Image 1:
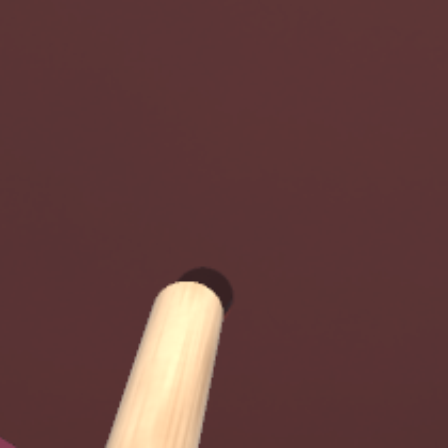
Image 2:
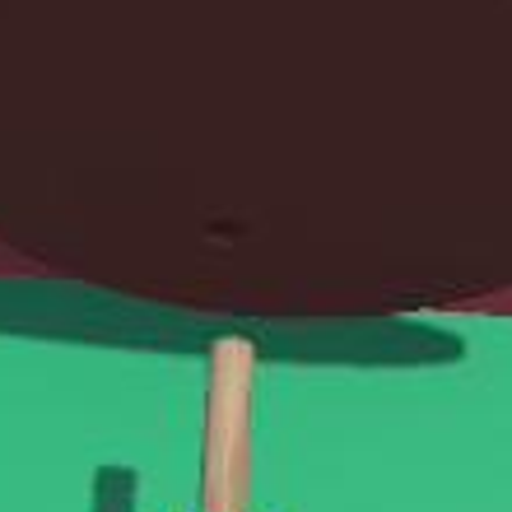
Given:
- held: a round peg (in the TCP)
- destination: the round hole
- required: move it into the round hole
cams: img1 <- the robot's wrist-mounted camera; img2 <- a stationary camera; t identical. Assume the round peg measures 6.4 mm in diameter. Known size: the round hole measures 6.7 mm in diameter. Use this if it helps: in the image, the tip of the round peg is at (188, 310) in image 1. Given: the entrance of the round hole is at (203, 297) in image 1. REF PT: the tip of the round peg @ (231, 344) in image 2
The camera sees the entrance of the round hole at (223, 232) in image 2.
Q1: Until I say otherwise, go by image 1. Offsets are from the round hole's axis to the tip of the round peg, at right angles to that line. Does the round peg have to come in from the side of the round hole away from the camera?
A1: No

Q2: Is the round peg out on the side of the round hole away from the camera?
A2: No

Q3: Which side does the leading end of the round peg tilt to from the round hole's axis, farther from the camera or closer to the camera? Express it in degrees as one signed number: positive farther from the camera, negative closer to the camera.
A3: -4

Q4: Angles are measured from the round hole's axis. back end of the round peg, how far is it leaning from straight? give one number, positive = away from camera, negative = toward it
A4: +4°
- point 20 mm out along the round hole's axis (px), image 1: (174, 395)
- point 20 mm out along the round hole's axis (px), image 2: (214, 353)
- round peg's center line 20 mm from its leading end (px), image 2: (222, 480)
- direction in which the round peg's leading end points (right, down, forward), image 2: [0.06, -0.85, 0.53]
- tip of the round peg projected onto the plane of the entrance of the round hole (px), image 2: (241, 200)
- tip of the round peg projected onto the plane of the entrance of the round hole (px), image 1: (219, 212)

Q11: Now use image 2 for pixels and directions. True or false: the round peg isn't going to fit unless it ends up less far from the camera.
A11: False
